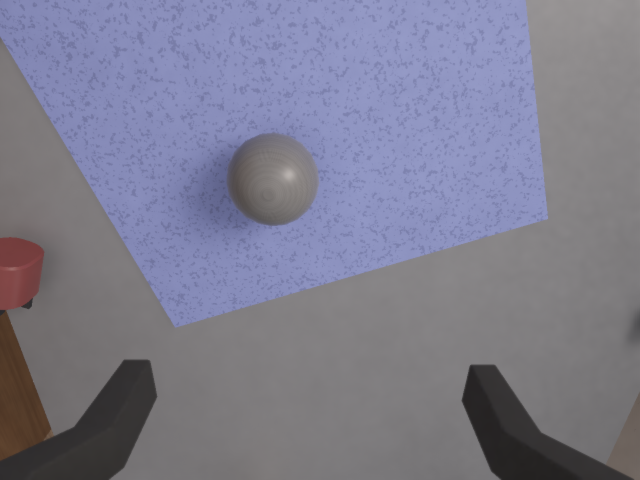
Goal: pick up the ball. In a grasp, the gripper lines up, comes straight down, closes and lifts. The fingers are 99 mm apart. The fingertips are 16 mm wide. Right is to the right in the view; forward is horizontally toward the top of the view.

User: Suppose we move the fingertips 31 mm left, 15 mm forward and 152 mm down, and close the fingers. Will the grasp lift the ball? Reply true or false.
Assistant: false
